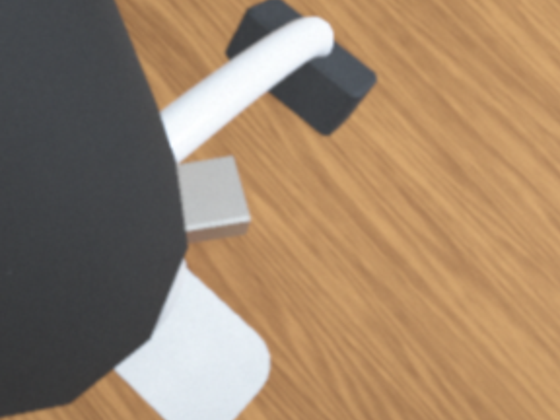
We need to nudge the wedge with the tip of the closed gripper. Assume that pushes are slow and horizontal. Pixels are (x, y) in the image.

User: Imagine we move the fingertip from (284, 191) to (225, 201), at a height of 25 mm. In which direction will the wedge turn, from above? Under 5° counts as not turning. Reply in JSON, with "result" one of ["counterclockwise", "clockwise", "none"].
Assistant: {"result": "none"}
